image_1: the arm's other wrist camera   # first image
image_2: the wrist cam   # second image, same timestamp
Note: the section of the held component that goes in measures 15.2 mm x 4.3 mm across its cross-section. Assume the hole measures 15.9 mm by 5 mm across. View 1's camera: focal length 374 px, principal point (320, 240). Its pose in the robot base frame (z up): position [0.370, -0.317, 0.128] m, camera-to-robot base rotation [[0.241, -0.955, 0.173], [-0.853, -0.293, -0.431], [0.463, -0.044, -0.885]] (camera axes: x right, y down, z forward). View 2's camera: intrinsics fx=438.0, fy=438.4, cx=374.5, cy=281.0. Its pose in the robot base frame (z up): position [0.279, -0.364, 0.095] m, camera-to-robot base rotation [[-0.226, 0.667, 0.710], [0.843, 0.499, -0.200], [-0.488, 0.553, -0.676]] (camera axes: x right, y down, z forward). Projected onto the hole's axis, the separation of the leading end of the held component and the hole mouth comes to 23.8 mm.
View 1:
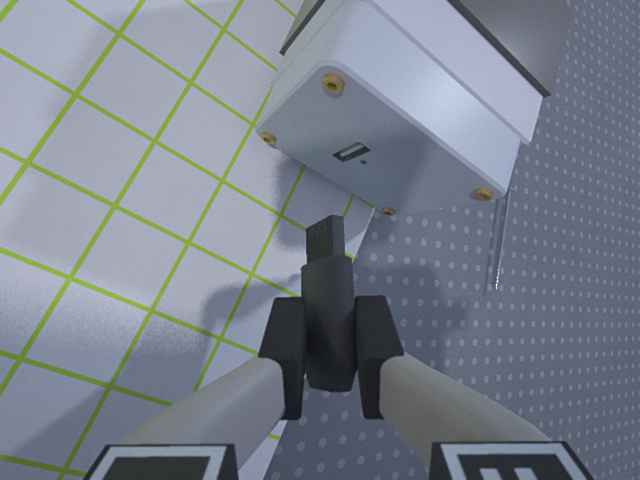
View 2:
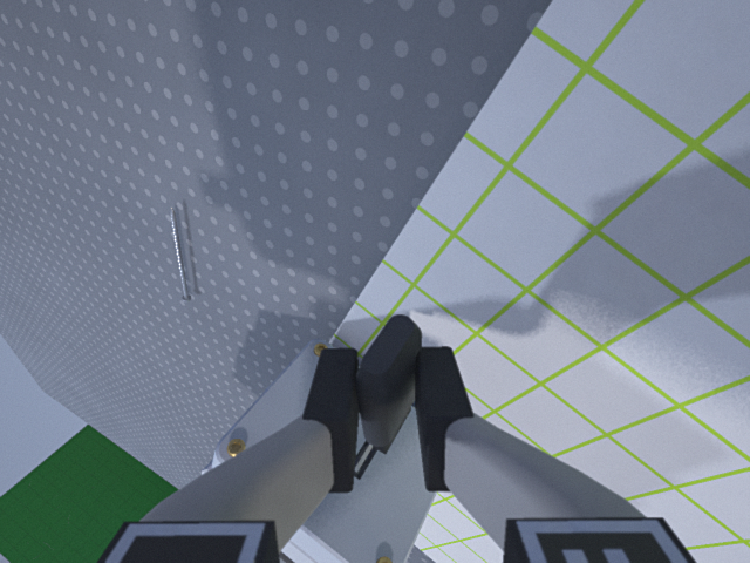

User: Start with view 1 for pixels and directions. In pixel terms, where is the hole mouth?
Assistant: (350, 152)

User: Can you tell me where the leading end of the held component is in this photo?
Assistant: (323, 222)

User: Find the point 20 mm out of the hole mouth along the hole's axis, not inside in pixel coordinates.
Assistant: (327, 210)

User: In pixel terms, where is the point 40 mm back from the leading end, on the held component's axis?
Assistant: (328, 365)

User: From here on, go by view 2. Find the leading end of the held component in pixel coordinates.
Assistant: (392, 427)

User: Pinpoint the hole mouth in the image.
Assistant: (365, 454)

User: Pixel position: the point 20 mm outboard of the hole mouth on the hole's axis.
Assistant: (388, 433)

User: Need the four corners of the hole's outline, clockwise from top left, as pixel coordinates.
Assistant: (371, 430), (383, 439), (359, 480), (346, 470)

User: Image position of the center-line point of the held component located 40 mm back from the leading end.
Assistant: (389, 357)

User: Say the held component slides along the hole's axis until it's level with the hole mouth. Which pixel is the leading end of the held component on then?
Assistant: (365, 453)

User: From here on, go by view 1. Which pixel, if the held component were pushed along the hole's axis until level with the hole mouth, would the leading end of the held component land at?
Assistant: (350, 153)

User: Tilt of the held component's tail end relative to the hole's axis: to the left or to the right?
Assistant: Right

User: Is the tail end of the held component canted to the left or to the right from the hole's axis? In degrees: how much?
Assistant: Right, 22°

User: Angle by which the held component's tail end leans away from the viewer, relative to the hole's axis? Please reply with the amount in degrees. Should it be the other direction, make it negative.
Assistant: -2

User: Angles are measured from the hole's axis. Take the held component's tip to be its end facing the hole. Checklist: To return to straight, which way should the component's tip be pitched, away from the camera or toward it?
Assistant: The tip should be pitched 2° toward the camera.

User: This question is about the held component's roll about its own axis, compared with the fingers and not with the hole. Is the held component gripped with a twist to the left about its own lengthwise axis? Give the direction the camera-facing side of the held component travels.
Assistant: No
